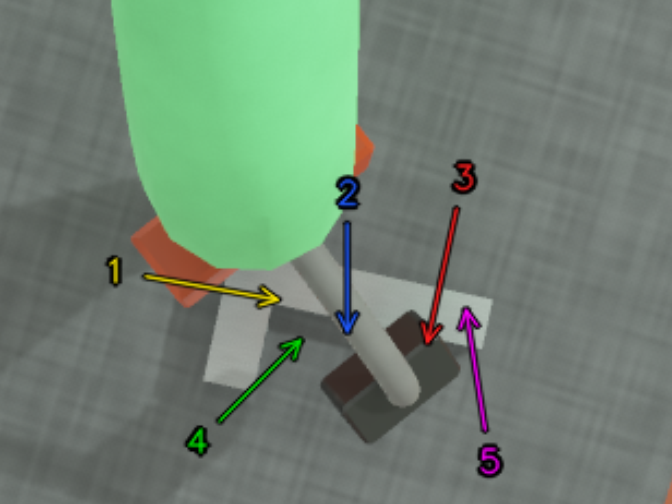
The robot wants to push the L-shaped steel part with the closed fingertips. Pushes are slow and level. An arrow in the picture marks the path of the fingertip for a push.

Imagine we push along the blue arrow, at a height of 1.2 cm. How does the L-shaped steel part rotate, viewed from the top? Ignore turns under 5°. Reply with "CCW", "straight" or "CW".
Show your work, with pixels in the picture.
The push goes from (347, 223) to (347, 331).
In the picture, it goes mostly down.
The center of mass is at (326, 309).
The push's line passes right of the center of mass.
Pushing down, right of the center of mass, turns it clockwise.
Answer: CW
